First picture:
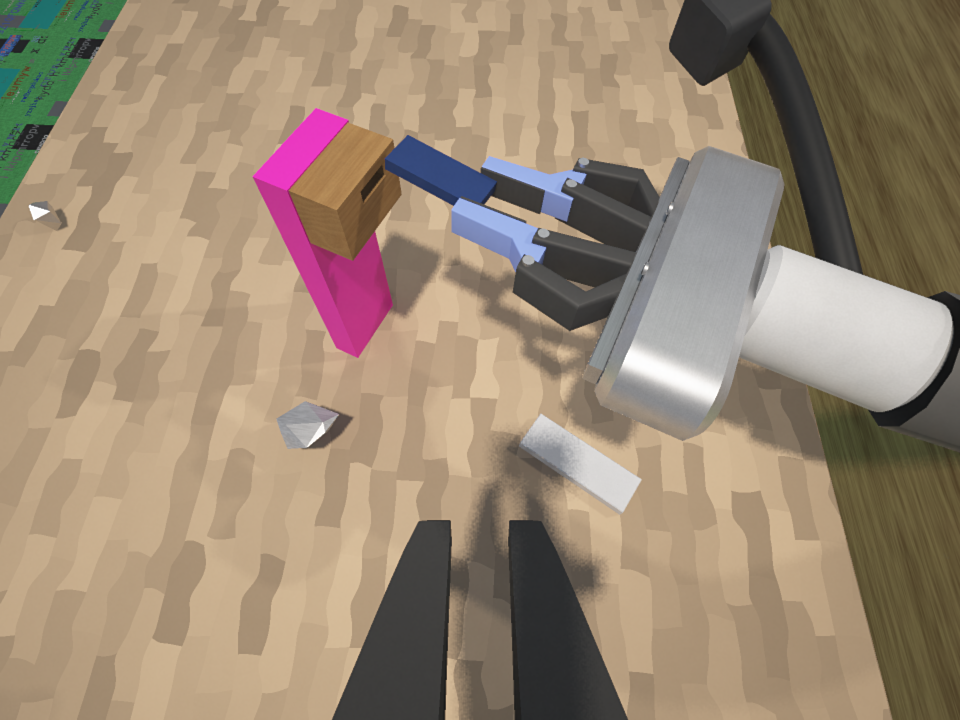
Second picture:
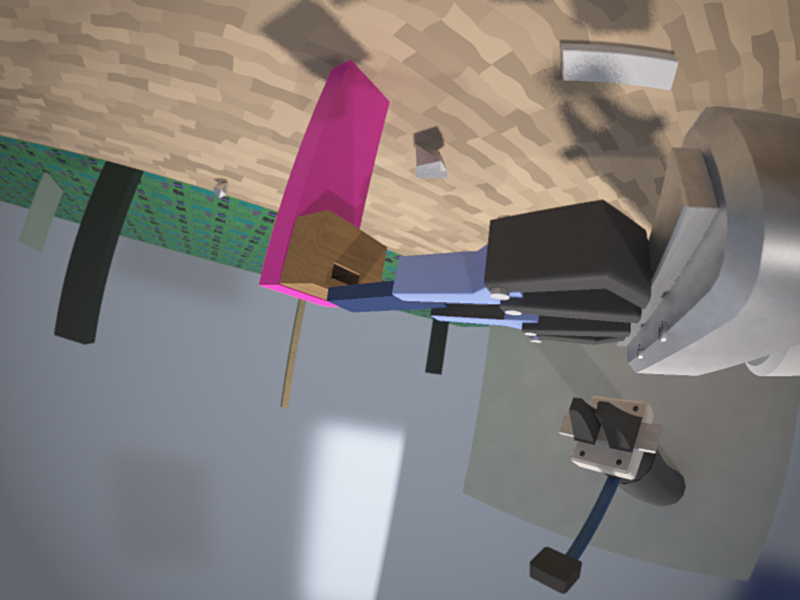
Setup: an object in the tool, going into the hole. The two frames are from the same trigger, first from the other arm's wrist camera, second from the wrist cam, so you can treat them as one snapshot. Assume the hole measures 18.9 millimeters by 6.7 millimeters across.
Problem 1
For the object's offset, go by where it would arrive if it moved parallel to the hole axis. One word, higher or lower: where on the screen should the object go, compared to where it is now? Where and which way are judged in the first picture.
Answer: lower
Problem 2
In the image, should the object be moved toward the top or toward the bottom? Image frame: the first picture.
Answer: Bottom
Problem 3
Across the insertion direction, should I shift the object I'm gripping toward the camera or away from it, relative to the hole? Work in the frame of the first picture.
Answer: I should shift it away from the camera.
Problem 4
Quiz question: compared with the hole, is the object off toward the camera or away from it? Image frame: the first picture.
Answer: Toward it
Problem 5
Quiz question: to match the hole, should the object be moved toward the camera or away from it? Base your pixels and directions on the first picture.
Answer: Away from it
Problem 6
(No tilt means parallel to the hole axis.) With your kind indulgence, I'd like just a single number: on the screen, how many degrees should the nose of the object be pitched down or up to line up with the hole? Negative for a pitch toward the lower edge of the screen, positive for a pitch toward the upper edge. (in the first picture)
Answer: -6.8°
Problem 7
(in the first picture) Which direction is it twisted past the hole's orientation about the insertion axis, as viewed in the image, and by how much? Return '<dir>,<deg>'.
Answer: clockwise,2.9
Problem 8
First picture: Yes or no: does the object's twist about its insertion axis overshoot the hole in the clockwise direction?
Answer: Yes
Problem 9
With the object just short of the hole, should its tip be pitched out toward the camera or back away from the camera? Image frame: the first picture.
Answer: Back away from the camera
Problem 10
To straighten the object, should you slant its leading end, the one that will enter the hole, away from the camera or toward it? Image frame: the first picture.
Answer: away
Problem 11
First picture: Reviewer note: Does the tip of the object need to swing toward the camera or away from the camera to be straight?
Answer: The tip needs to swing 2.5° away from the camera.
